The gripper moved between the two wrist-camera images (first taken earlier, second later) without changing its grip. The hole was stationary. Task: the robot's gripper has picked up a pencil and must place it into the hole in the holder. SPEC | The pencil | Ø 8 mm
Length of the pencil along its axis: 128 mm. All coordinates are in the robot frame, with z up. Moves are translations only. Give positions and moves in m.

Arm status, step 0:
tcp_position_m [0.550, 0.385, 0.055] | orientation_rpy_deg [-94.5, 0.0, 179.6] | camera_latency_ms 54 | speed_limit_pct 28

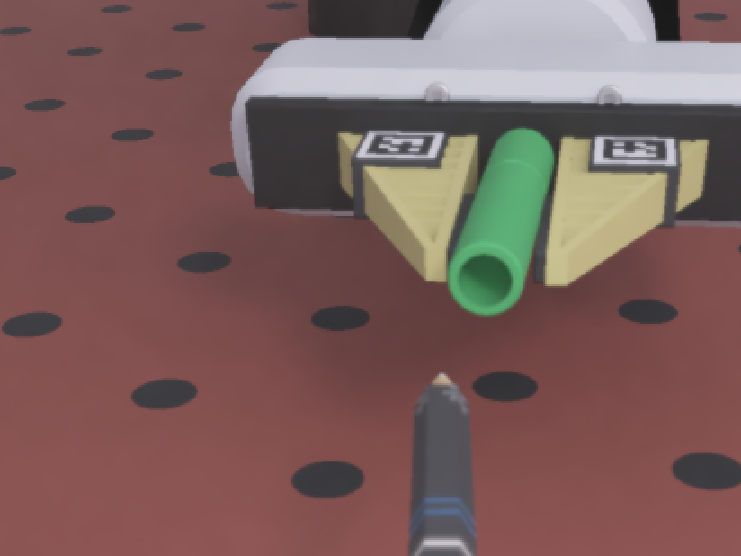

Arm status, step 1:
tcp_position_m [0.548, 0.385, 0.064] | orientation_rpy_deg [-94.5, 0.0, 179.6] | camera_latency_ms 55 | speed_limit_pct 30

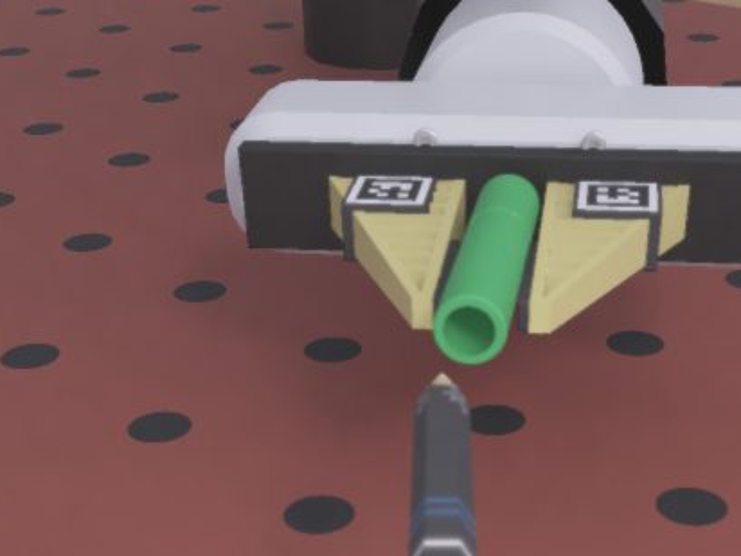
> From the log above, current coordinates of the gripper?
[0.548, 0.385, 0.064]
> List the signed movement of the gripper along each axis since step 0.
[-0.002, 0.000, 0.009]
